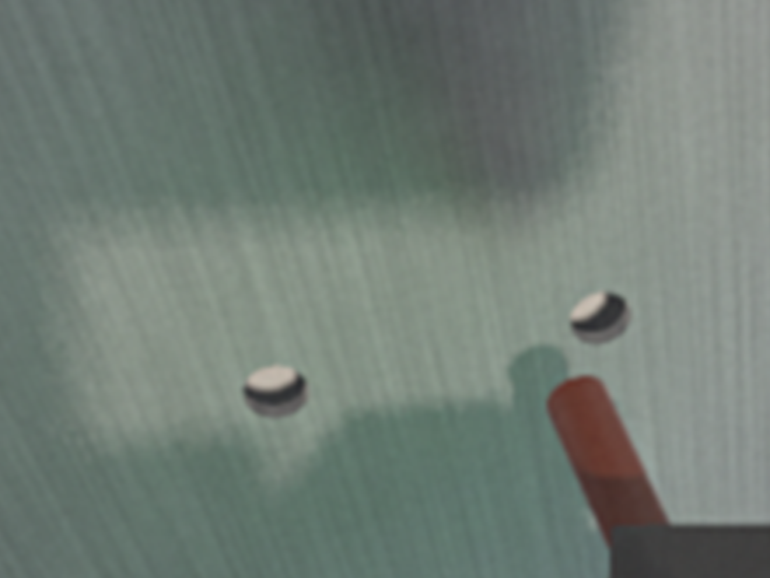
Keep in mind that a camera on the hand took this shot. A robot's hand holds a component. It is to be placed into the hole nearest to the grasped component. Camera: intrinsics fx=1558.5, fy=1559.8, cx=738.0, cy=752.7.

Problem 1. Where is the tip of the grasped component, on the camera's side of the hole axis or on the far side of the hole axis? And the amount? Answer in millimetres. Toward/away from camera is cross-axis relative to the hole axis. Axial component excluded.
4.6 mm to the camera's side

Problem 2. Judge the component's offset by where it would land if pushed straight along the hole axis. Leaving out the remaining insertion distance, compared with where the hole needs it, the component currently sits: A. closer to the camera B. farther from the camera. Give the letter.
A

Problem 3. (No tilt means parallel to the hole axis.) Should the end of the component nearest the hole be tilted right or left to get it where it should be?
right

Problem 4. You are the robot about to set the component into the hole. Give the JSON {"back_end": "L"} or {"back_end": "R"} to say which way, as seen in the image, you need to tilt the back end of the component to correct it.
{"back_end": "L"}

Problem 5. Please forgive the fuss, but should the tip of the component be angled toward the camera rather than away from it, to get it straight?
No

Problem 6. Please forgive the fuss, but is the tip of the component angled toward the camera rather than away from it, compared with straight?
Yes

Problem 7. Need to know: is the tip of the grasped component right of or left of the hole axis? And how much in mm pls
4.3 mm left

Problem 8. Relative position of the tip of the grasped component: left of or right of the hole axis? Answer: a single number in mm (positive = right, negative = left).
-4.3

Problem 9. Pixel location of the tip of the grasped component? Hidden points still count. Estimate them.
[576, 399]

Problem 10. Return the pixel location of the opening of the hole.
[601, 319]

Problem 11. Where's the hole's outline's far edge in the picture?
[609, 342]

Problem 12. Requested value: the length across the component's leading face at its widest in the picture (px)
65

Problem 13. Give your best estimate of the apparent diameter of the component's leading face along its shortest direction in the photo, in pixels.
44

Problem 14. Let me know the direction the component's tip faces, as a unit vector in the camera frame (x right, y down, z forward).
[-0.37, -0.81, 0.45]

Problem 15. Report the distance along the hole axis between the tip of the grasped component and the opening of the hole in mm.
12.9 mm

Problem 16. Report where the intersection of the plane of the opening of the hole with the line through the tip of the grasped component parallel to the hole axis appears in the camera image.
[538, 296]

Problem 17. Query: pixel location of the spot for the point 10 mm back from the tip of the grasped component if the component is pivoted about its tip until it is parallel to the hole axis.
[609, 487]
